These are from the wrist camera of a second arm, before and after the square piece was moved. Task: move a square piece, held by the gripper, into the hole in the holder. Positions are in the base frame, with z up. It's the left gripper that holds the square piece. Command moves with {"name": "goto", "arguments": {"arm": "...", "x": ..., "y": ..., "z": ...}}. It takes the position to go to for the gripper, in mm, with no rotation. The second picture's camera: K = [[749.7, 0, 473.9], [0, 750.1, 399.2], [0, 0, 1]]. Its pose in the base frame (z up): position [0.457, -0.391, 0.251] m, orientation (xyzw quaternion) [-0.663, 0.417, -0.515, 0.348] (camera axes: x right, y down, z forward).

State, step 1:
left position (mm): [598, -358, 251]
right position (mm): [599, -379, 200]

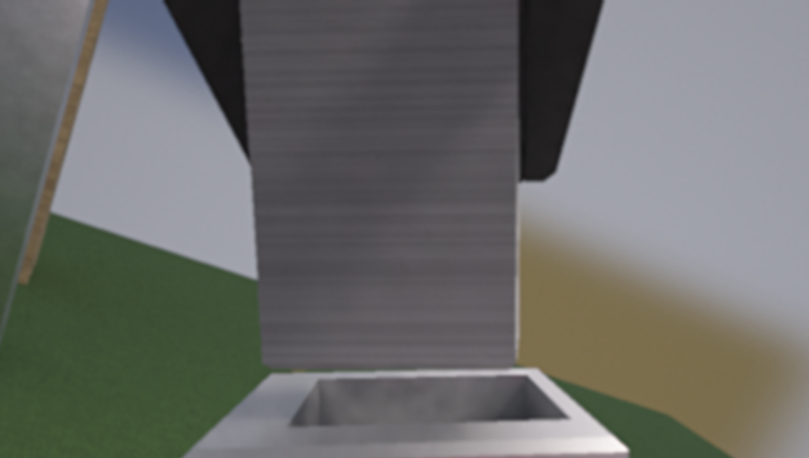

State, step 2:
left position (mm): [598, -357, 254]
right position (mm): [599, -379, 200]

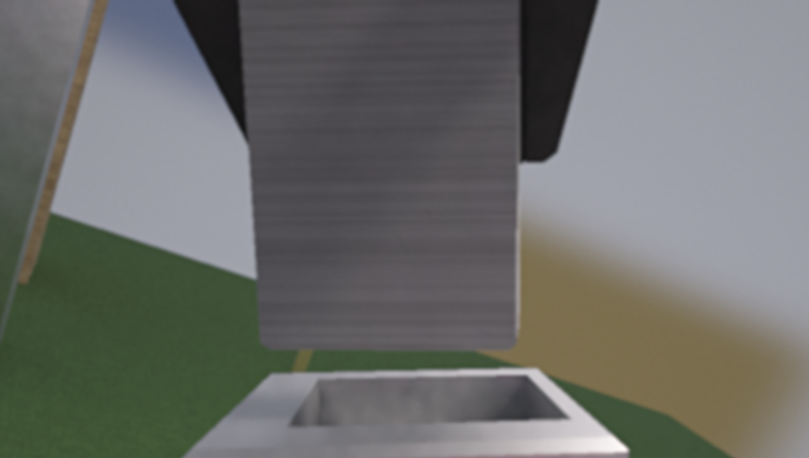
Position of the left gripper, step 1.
[598, -358, 251]

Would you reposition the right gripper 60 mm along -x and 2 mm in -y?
{"name": "goto", "arguments": {"arm": "right", "x": 539, "y": -381, "z": 200}}
